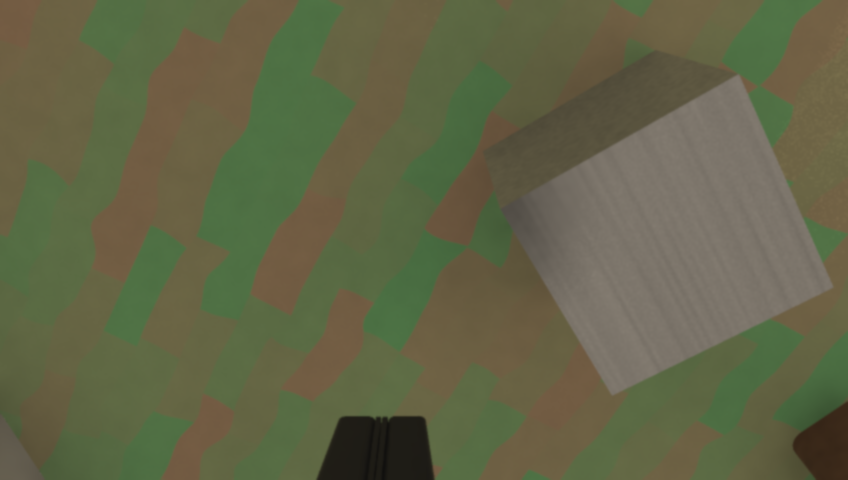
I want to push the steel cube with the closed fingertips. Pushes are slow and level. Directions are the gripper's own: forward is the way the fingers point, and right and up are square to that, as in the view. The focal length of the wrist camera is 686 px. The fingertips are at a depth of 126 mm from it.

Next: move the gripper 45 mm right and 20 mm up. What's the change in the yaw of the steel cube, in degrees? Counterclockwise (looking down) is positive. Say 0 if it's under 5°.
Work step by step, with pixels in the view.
The push goes from [383, 450] to [638, 352].
In the view, it goes mostly right.
The center of mass is at [635, 210]. Projected to the push's height, it's at [656, 233].
The push's line passes below the center of mass.
Pushing right, below the center of mass, turns it counterclockwise.
Answer: 28

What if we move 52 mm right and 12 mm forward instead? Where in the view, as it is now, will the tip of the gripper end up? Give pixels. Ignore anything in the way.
[648, 410]

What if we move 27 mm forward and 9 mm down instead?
[392, 409]

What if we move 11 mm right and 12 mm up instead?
[443, 393]
